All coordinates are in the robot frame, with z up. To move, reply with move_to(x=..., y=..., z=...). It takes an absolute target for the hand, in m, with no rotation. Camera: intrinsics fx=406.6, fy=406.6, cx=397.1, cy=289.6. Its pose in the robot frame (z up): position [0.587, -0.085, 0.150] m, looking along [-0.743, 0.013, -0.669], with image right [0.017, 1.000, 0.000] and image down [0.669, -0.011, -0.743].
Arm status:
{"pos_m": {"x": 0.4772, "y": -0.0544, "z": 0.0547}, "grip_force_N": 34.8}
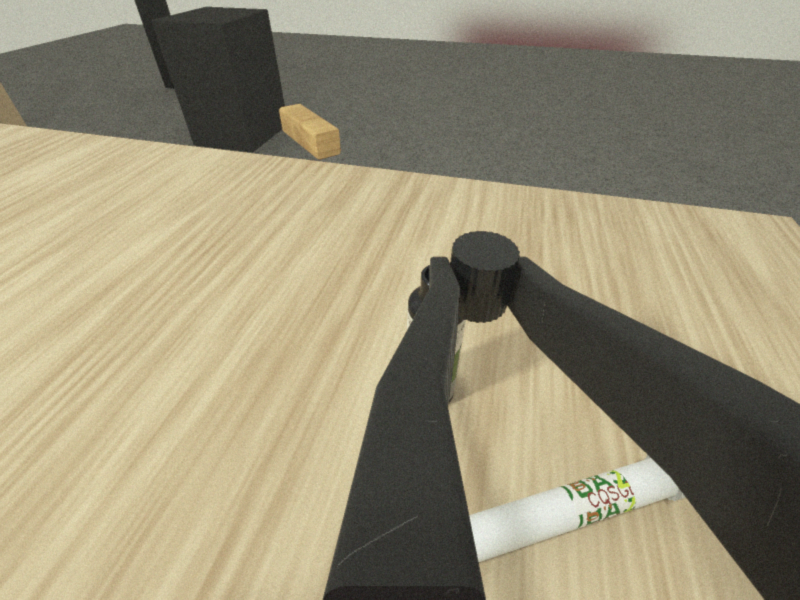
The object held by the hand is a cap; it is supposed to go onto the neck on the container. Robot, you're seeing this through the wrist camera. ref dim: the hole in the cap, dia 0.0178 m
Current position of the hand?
{"x": 0.4772, "y": -0.0544, "z": 0.0547}

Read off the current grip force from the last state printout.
34.8 N

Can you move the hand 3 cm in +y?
move_to(x=0.4772, y=-0.0244, z=0.0547)
